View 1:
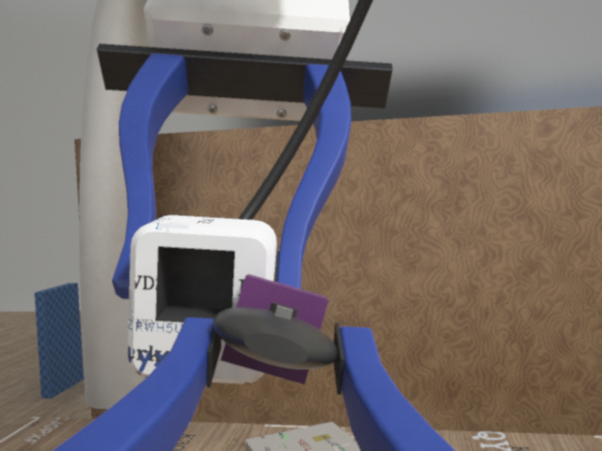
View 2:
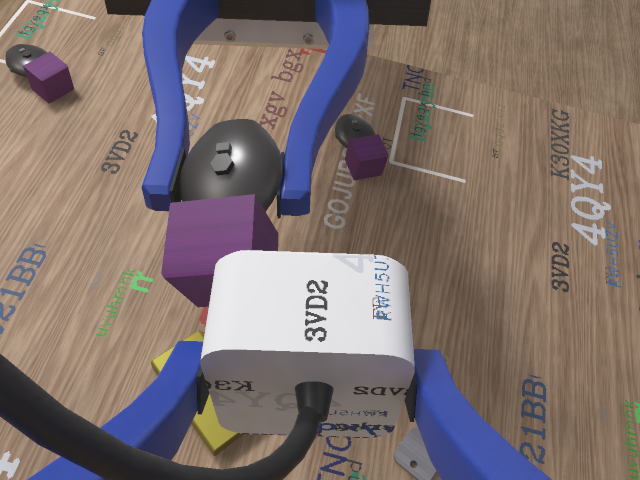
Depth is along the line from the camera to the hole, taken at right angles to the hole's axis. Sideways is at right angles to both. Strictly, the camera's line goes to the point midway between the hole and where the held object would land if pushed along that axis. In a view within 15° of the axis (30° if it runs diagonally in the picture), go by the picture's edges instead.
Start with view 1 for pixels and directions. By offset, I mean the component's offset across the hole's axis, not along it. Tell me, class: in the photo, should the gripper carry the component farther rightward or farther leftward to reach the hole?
It should carry it farther leftward.
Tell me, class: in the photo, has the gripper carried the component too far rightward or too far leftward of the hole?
It has carried it too far rightward.
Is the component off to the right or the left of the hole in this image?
The right
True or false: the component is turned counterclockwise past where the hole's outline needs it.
False
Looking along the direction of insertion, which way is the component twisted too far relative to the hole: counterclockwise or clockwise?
clockwise
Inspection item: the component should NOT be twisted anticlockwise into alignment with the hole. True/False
False
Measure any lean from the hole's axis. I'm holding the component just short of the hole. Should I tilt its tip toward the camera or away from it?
Toward the camera.
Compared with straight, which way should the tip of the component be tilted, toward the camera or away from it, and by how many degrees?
Toward the camera, 11°
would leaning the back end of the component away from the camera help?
yes
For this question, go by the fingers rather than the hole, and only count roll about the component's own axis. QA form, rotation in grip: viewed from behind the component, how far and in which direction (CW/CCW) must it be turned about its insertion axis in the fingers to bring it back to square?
13° CCW
